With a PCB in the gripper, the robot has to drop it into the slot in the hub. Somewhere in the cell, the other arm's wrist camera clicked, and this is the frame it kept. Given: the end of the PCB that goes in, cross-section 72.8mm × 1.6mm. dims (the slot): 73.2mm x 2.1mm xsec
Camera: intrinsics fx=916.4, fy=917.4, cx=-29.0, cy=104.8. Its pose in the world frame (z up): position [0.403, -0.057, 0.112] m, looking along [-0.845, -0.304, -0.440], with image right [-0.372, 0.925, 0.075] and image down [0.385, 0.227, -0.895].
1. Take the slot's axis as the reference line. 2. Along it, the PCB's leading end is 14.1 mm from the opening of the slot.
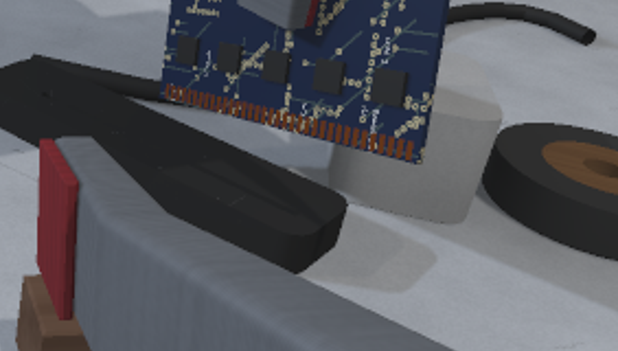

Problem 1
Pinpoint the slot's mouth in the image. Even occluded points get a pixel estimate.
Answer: (157, 147)

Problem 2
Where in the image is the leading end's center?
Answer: (270, 126)

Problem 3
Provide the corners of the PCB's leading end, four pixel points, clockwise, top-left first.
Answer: (162, 99), (167, 99), (415, 162), (409, 163)

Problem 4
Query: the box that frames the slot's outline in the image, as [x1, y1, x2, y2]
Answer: [43, 93, 295, 214]

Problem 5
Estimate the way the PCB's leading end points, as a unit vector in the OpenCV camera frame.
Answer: [-0.09, 0.98, 0.15]

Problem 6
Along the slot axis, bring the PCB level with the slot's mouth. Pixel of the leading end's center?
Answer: (256, 181)

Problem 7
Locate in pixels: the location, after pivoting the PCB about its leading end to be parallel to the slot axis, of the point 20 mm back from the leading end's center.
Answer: (291, 41)

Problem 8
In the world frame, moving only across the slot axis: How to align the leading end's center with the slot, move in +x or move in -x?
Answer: -x

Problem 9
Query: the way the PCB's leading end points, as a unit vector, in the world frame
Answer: [0.28, 0.10, -0.95]

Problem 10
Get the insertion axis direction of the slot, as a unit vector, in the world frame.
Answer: [0.00, 0.00, -1.00]

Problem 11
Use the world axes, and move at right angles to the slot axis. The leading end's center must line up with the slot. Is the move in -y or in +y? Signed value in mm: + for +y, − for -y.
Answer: -23.8

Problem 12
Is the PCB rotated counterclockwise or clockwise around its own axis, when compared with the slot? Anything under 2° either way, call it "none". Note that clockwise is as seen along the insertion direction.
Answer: clockwise

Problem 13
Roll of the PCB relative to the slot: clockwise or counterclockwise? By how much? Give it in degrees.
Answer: clockwise, 17°

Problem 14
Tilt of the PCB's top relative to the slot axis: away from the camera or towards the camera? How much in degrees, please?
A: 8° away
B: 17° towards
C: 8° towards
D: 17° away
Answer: D

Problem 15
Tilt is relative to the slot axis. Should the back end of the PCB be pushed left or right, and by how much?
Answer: Right, 5°

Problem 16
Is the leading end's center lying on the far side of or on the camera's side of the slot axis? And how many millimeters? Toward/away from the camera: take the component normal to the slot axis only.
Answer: camera's side, 5.9 mm

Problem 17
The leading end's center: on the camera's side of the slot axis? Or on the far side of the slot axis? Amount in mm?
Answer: camera's side, 5.9 mm
